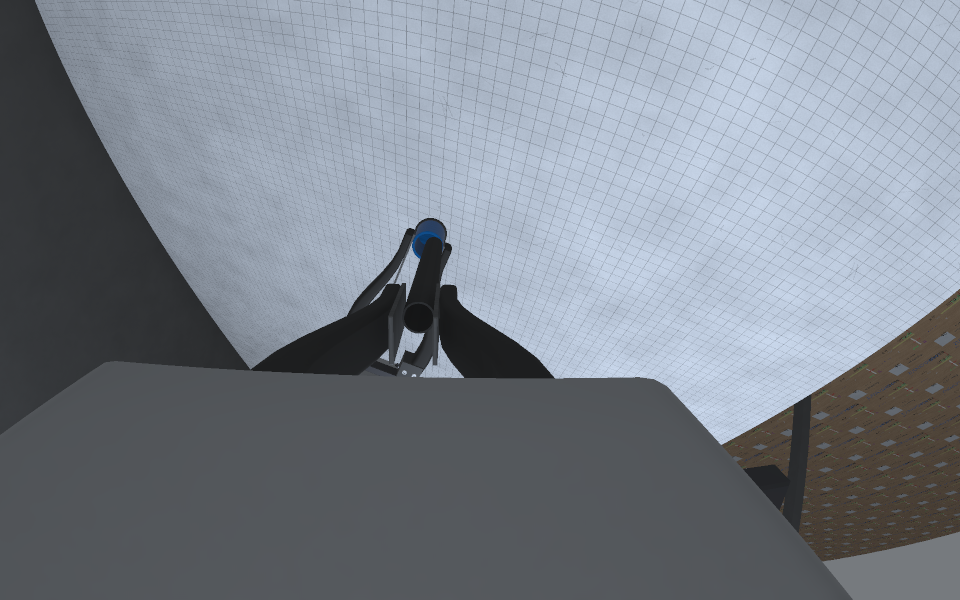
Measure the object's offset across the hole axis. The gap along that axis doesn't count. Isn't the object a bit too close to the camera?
Yes

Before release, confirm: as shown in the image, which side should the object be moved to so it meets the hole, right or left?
Left

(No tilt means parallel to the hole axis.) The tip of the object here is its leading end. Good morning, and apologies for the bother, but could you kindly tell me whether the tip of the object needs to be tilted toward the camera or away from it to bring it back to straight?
Toward
